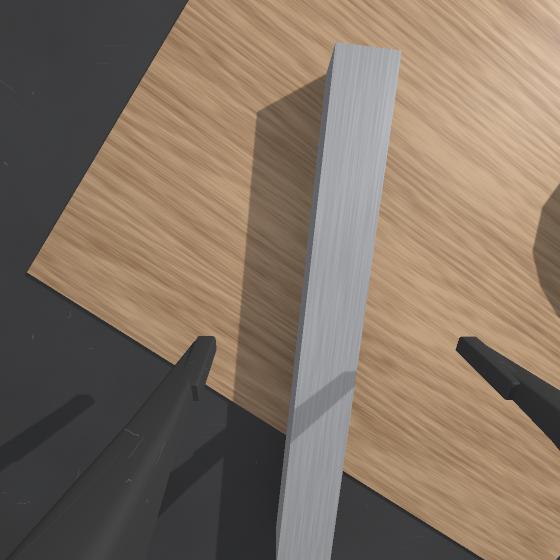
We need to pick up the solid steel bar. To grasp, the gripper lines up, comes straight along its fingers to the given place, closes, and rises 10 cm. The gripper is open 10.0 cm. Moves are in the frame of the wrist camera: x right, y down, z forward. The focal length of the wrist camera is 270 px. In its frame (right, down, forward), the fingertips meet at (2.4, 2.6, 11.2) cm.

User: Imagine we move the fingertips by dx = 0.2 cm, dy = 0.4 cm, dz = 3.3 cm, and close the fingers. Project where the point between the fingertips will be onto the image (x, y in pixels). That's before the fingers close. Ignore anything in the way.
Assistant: (327, 335)

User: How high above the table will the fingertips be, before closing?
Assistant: 1.3 cm

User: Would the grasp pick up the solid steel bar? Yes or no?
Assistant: Yes
